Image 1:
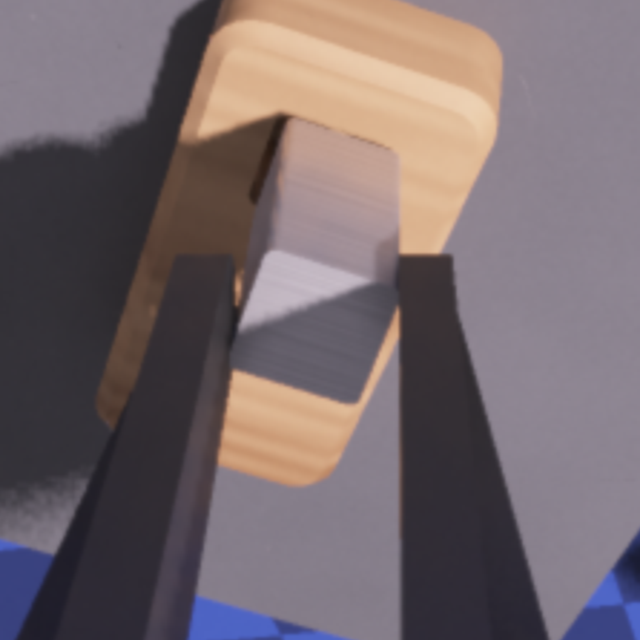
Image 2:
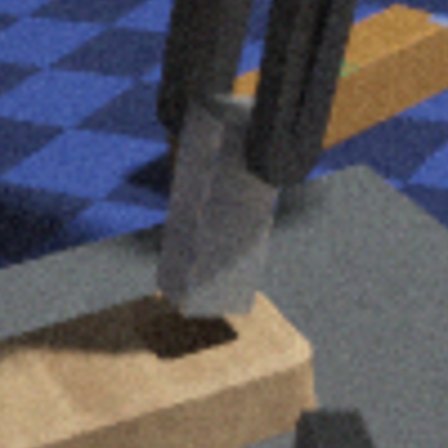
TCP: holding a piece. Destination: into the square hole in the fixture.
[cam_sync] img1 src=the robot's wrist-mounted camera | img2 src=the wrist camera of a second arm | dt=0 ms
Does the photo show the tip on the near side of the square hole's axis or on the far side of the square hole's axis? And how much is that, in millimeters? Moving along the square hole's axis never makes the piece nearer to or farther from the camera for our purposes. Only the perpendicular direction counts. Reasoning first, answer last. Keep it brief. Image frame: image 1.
Image 1: tip at (326, 187), square hole at (322, 178)
Image 2: tip at (203, 297), square hole at (185, 331)
Let g be the gap along the axis, d the offset away from image 1's camera, and s the offset to the right in image 1
s ≈ 0.6 mm
In image 1 it looks 0.8 mm out along the axis: 0.65 g + 0.76 d = 0.8
In image 2 it looks 4.5 mm out along the axis: 0.86 g - 0.22 d - 0.46 s = 4.5
Solving: g = 4.8 mm, d = -3.0 mm
=> Near side, 3.0 mm
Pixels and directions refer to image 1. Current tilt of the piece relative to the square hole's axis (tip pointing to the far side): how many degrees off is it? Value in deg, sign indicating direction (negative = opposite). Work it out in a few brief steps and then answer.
If it were straight, the piece would be seen about 41° from end-on
It's seen about 24° from end-on
Its back end leans 41 - 24 = 17° to the near side, so its tip points to the far side
=> 17
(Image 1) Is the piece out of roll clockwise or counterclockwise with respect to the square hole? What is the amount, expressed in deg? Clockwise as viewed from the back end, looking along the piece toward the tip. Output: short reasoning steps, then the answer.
Across its tip, its midline runs from (270, 168) to (382, 205)
Matched to the square hole, that would run from (269, 169) to (382, 205)
So it's rolled about 0°
=> 0°
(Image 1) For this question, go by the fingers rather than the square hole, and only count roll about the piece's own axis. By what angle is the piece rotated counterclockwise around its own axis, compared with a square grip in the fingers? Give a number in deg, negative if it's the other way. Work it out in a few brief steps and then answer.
Across its tip, its midline runs from (270, 168) to (382, 205)
Square in the fingers, that would run from (267, 187) to (386, 187)
So it's rolled about 20° clockwise
=> -20
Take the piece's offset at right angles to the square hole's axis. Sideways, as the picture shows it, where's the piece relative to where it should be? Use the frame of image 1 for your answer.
Too far right
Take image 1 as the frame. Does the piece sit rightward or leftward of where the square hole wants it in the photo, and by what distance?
Rightward, 0.6 mm
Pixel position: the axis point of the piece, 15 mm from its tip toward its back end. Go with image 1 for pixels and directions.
(320, 256)
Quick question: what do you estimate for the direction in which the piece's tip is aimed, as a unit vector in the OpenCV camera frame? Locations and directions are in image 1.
[0.00, -0.41, 0.91]
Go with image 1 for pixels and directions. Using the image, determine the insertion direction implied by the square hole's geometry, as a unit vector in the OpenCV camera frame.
[0.11, -0.65, 0.75]
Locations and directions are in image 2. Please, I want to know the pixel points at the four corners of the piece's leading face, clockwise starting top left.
(152, 280), (223, 280), (254, 314), (180, 315)
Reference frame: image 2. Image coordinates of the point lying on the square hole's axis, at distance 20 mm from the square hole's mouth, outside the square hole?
(169, 207)
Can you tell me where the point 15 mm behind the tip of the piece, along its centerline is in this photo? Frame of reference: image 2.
(222, 199)
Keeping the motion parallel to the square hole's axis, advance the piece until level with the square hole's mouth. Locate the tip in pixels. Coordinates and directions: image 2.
(206, 325)
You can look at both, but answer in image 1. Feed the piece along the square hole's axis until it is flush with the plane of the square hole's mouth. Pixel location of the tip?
(333, 155)
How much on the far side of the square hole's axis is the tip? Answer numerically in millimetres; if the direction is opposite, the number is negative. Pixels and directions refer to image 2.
0.8
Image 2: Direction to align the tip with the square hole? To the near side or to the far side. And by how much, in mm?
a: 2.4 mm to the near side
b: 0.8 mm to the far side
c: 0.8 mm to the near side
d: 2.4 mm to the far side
c
